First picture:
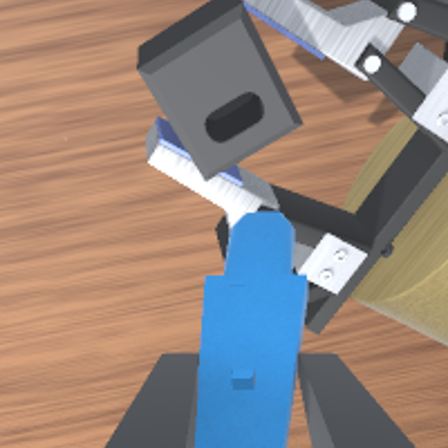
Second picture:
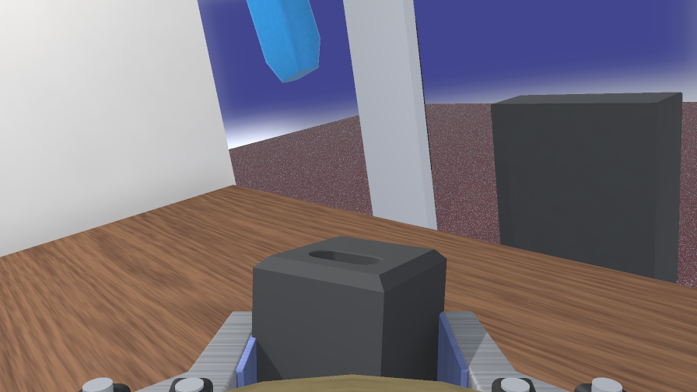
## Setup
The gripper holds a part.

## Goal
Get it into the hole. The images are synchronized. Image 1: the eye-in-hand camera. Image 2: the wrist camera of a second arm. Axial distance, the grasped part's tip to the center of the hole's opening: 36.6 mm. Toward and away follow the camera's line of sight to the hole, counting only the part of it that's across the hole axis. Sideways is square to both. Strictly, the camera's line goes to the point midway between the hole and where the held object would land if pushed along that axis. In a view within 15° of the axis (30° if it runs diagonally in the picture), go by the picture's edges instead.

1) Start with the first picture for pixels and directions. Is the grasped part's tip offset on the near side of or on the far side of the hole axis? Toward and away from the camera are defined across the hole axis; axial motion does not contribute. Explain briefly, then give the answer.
The first picture: tip at (263, 219), hole at (235, 117)
The second picture: tip at (299, 75), hole at (345, 256)
Let g be the gap along the axis, d the offset away from the first picture's camera, and s the offset to the right in the first picture
s ≈ -2.4 mm
In the first picture it looks 22.4 mm out along the axis: 0.27 g + 0.96 d + 0.02 s = 22.4
In the second picture it looks 33.7 mm out along the axis: 0.97 g - 0.18 d - 0.14 s = 33.7
Solving: g = 36.8 mm, d = 13.0 mm
Answer: far side
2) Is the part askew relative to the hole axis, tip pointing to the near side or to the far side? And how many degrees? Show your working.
Tip at (263, 219)
50 mm back along its center line: (244, 399)
If it were straight, that would be at (308, 340)
The difference has a component of 42.7 px to the far side
At about 4.85 px/mm, that's 42.7 / 4.85 = 8.8 mm
Its rear end leans asin(8.8 / 50) = 10° that way, so its tip points to the near side
Answer: 10 degrees to the near side
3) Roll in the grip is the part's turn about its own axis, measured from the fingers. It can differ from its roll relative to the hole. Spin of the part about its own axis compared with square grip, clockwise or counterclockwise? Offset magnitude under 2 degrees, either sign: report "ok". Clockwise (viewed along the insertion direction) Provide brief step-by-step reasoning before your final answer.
Across its tip, its midline runs from (243, 220) to (284, 219)
Square in the fingers, that would run from (242, 218) to (284, 220)
So it's rolled about 6° counterclockwise
Answer: counterclockwise
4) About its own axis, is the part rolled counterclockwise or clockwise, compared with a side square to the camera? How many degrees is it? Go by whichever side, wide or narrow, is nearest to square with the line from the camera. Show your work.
Across its tip, its midline runs from (243, 220) to (284, 219)
Square to the camera, that would run from (243, 217) to (284, 221)
So it's rolled about 9° counterclockwise
Answer: 9 degrees counterclockwise
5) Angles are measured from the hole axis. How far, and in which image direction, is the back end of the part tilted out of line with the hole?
16° to the left
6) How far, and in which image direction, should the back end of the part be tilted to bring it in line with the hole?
16° to the right
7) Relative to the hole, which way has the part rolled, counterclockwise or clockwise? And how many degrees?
23 degrees clockwise
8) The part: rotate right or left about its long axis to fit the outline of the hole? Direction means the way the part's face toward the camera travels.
left
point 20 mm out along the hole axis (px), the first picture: (244, 140)
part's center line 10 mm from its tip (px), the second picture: (283, 23)
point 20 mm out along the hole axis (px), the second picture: (348, 162)
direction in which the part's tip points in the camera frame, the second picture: [0.29, 0.95, 0.08]
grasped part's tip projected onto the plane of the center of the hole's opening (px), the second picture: (295, 265)
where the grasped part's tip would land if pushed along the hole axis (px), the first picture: (244, 166)
